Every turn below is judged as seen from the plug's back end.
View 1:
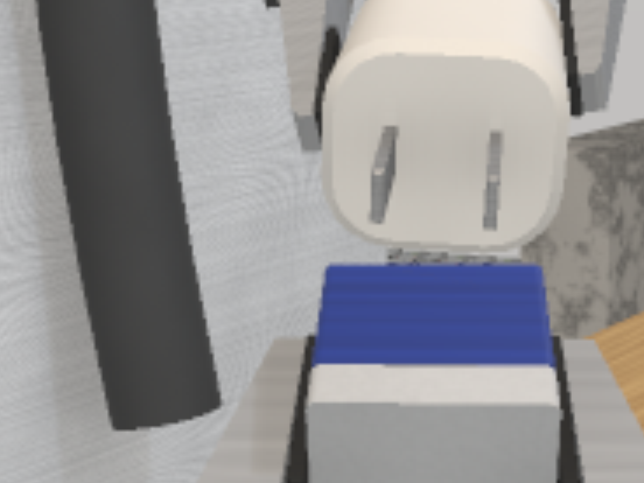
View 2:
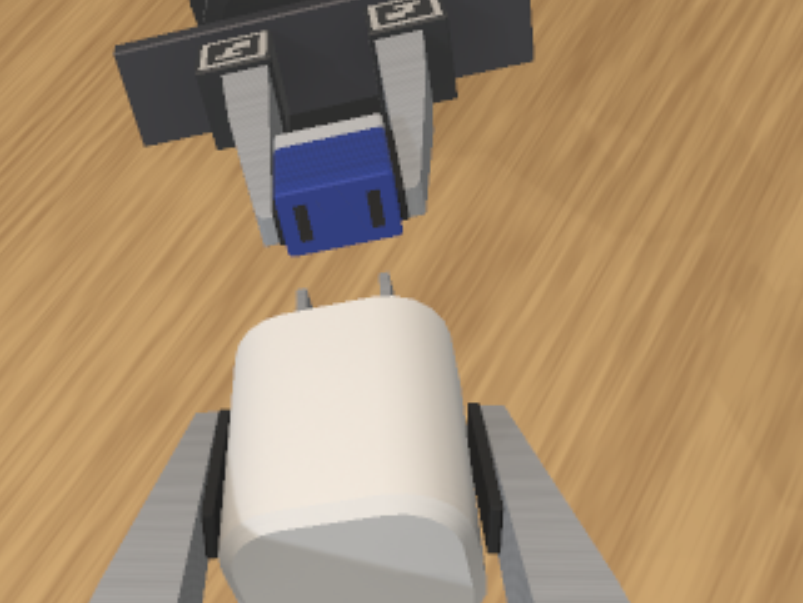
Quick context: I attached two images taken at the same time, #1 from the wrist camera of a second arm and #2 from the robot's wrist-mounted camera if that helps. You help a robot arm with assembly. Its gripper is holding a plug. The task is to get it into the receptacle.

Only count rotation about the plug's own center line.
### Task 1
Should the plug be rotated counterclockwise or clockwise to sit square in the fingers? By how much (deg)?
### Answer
clockwise, 12°
